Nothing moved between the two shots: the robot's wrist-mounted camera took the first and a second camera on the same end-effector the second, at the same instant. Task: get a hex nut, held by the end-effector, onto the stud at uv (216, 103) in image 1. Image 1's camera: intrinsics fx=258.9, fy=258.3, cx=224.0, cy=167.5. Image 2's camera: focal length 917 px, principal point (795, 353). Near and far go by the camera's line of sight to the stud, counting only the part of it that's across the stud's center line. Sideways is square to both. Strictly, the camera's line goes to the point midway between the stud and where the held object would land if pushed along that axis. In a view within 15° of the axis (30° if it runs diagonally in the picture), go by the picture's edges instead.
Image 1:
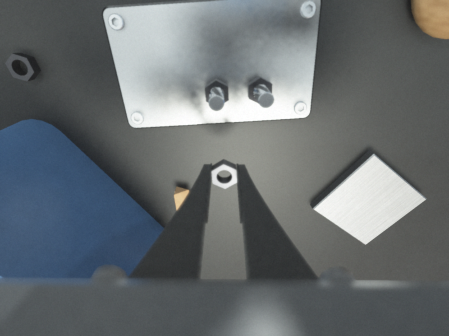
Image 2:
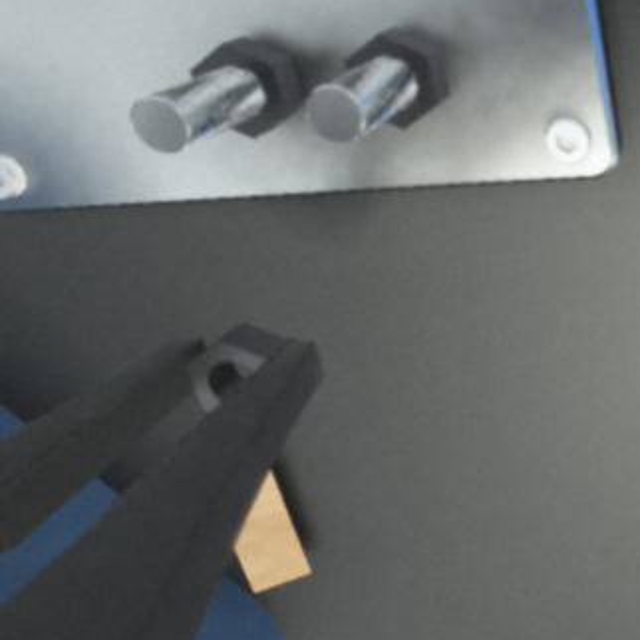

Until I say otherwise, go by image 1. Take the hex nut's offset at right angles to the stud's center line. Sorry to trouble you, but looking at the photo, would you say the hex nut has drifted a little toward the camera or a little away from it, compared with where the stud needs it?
away

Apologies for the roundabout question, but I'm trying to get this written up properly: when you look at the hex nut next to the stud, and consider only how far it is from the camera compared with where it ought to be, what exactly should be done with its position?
Move it closer to the camera

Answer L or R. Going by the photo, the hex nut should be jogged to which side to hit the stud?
L

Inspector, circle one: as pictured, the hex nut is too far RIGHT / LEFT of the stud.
Right

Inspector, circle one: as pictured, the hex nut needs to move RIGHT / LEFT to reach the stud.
Left
